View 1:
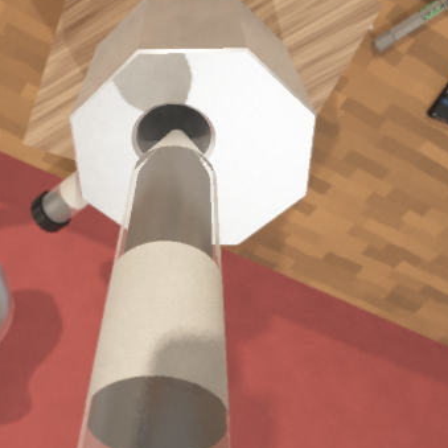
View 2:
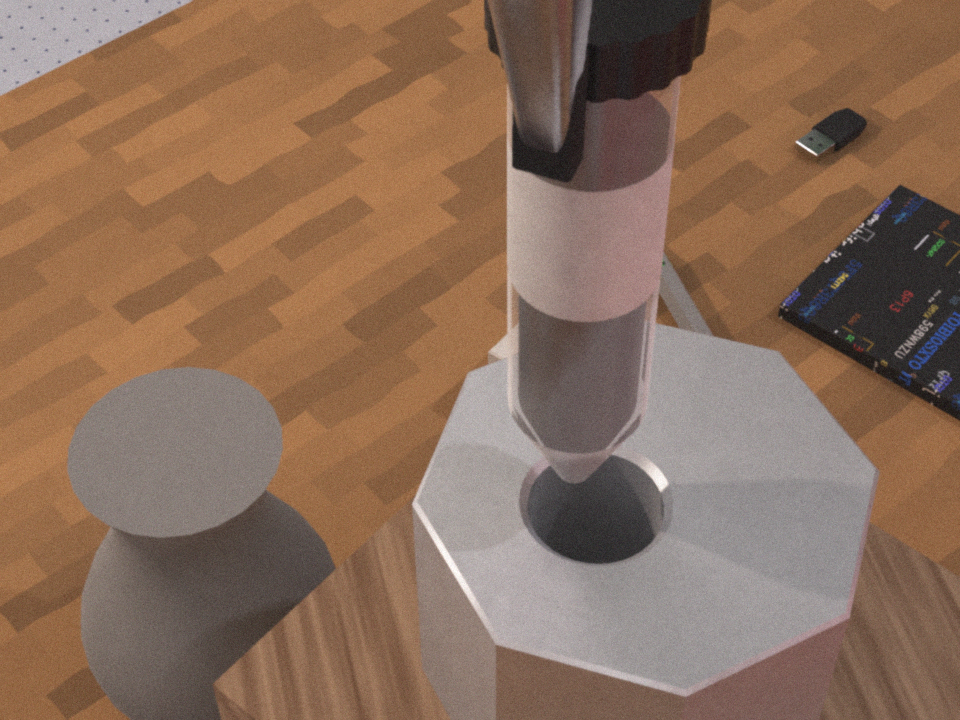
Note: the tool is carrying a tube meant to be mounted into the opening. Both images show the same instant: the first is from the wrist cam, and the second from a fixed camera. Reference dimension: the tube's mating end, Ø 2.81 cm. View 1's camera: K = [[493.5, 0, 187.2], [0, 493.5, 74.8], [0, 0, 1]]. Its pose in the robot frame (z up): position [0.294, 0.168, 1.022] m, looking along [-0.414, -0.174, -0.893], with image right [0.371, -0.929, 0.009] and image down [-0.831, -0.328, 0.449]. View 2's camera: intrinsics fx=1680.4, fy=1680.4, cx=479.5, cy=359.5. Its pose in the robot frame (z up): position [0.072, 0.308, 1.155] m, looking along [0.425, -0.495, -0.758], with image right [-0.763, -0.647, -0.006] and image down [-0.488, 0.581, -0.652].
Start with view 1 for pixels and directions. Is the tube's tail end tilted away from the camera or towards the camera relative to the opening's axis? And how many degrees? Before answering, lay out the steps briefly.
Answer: Tip at [176, 137]
50 mm back along its center line: [169, 237]
If it were straight, that would be at [175, 237]
The difference has a component of 0.2 px away from the camera
At about 2.66 px/mm, that's 0.2 / 2.66 = 0.1 mm
Its tail end leans asin(0.1 / 50) = 0° that way
Answer: 0°
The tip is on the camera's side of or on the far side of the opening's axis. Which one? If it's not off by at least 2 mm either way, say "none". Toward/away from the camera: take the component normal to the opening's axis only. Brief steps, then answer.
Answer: View 1: tip at [176, 137], opening at [173, 139]
View 2: tip at [573, 469], opening at [596, 501]
Let g be the gap along the axis, d the offset away from view 1's camera, and s the offset to the right in view 1
s ≈ 1.2 mm
In view 1 it looks -0.6 mm out along the axis: 0.56 g + 0.83 d = -0.6
In view 2 it looks 6.4 mm out along the axis: 0.59 g - 0.2 d + 0.78 s = 6.4
Solving: g = 7.3 mm, d = -5.7 mm
Answer: Camera's side
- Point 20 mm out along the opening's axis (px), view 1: [172, 171]
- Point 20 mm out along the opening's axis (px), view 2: [600, 444]
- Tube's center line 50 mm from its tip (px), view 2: [581, 317]
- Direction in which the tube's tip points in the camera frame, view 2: [0.01, 0.63, 0.78]
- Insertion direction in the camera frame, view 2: [0.01, 0.65, 0.76]
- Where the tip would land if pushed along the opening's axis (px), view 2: [572, 490]
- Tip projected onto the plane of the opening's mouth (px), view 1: [177, 127]
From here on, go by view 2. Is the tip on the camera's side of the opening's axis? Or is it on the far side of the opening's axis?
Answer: Far side
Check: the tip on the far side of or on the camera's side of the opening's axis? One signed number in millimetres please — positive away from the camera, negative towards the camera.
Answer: 2.6
